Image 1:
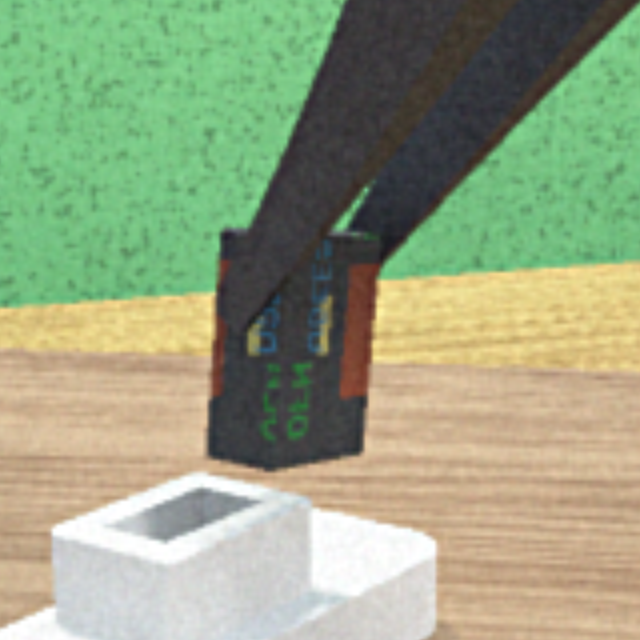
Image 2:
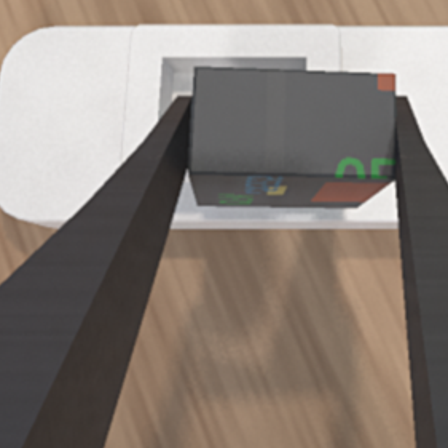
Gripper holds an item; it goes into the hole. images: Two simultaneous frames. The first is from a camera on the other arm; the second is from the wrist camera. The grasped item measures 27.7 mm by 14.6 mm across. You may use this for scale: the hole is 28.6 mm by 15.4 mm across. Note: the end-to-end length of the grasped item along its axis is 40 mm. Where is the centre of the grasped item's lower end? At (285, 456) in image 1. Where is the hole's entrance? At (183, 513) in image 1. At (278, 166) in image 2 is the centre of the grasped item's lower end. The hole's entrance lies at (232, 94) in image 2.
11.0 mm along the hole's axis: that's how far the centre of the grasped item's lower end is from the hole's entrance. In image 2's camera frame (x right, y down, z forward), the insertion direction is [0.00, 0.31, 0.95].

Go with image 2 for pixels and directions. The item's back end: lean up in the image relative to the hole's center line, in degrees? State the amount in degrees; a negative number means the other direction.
0
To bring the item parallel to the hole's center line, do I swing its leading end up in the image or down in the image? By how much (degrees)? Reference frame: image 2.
0°
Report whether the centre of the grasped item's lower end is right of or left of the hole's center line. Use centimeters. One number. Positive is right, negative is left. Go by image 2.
+1.02
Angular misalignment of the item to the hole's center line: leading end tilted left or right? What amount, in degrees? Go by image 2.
Left, 8°
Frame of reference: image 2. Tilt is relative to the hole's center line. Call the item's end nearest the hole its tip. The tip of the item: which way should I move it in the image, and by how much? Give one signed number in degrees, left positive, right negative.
-8°
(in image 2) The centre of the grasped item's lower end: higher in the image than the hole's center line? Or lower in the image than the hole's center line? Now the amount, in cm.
Lower, 1.56 cm
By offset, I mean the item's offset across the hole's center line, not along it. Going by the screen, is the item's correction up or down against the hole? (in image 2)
The correction is up on the screen.
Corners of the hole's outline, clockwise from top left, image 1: (98, 527), (200, 486), (265, 501), (165, 543)
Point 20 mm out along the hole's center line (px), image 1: (180, 407)
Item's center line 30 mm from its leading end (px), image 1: (298, 287)
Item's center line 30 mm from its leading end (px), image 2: (290, 134)
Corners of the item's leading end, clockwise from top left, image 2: (204, 125), (354, 129), (354, 206), (200, 204)
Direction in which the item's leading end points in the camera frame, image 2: [-0.13, 0.30, 0.94]
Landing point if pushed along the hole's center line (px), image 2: (283, 175)
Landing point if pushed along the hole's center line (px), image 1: (285, 514)
